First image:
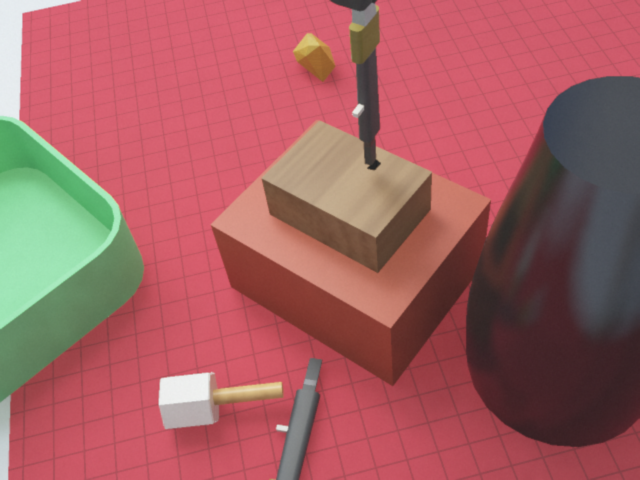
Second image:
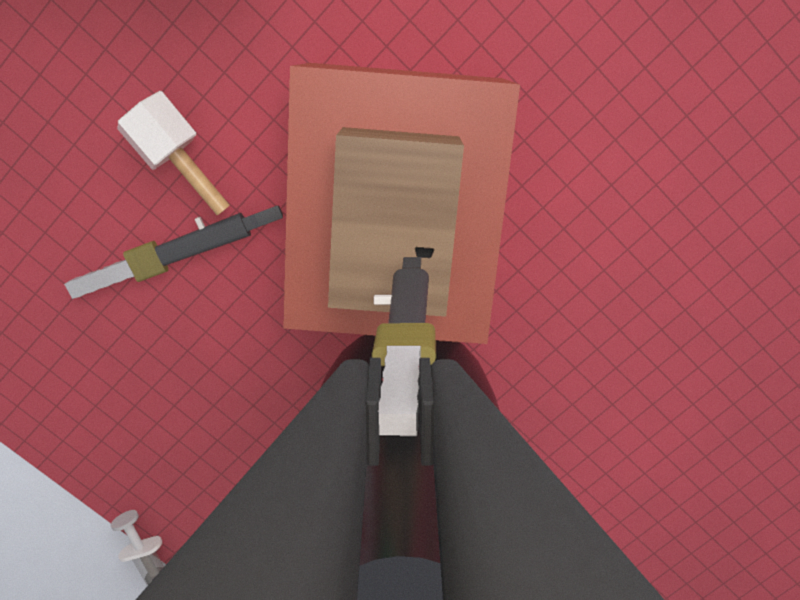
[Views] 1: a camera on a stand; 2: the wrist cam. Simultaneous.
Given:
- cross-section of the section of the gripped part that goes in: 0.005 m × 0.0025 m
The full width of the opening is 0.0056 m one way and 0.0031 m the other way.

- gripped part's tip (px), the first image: [371, 160]
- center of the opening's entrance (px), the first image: [374, 165]
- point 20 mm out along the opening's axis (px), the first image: [372, 123]
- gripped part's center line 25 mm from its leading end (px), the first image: [368, 108]
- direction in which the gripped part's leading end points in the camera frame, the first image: [0.09, 0.58, 0.81]
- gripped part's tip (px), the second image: [412, 261]
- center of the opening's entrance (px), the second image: [424, 252]
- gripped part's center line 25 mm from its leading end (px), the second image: [409, 293]
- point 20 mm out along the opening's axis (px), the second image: [425, 273]
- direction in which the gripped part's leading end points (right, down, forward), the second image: [0.04, -0.36, 0.93]
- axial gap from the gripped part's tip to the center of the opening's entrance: 5.8 mm
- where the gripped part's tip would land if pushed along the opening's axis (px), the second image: [412, 255]
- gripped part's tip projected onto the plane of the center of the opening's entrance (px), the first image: [371, 172]
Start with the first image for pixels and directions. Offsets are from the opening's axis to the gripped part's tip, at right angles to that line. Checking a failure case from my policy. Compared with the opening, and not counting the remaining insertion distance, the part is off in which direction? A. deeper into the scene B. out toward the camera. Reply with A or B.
B
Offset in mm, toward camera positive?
3.2 mm
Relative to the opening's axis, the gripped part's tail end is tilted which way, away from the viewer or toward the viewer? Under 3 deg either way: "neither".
neither
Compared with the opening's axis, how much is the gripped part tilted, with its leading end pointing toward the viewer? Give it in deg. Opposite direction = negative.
-2
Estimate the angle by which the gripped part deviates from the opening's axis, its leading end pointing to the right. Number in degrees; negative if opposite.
-1
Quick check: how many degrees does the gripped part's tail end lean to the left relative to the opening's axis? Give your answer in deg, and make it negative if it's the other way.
-1
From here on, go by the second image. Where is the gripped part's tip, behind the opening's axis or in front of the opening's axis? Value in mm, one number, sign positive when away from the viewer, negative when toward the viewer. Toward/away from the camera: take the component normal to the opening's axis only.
0.6
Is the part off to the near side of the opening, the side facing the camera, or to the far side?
far
